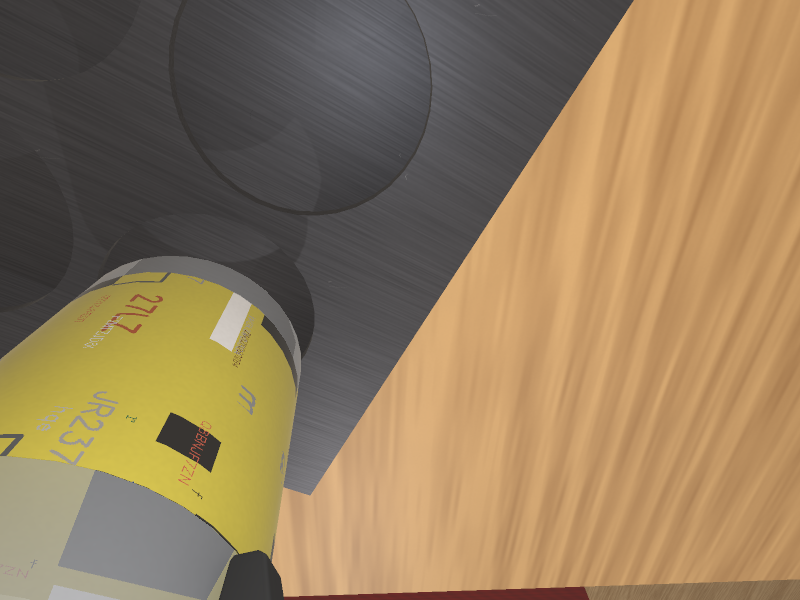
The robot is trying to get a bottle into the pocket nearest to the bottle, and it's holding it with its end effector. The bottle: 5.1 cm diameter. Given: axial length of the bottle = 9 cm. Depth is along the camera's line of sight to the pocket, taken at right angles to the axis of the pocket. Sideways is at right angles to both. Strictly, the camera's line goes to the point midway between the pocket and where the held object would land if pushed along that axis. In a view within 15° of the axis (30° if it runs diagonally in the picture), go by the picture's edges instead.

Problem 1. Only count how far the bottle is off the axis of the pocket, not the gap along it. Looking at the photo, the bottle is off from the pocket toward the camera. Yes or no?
No
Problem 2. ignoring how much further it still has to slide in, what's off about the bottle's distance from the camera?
it's too far
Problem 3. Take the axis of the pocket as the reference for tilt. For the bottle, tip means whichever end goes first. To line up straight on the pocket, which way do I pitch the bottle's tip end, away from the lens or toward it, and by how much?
Toward the lens, 5°
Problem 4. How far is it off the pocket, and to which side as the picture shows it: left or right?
1.2 mm to the right
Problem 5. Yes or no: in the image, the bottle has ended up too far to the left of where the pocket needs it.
No
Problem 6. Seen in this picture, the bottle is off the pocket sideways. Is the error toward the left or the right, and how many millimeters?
Toward the right, 1.2 mm
